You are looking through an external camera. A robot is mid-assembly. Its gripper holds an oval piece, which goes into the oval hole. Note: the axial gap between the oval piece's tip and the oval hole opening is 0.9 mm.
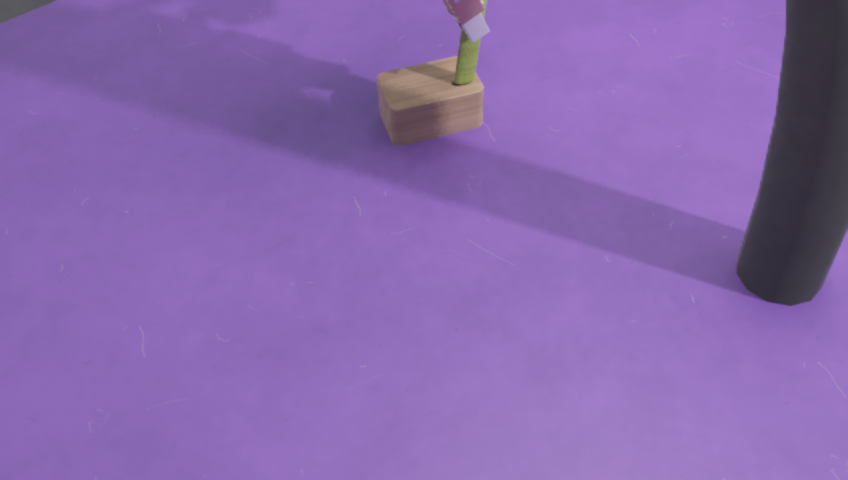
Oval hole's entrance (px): (462,81)
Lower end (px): (464,80)
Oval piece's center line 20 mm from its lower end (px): (467,59)
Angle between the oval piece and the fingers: 31°
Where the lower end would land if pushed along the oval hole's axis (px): (464,81)
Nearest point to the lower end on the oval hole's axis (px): (462,80)
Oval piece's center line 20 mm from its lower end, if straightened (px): (464,58)
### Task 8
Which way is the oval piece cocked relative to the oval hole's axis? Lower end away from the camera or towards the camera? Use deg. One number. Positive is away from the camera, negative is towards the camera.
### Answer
+3
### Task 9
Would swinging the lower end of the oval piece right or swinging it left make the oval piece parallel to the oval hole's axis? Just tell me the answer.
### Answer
Right
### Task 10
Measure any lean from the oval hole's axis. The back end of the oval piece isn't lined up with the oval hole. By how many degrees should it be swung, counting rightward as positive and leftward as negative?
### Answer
-7°
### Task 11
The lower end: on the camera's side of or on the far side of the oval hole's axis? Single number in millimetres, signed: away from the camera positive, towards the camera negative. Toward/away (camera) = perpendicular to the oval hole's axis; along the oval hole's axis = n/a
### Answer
+0.7
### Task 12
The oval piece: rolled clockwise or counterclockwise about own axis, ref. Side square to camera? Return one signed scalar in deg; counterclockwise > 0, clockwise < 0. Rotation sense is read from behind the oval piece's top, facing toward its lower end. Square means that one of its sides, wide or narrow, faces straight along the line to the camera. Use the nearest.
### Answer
+28
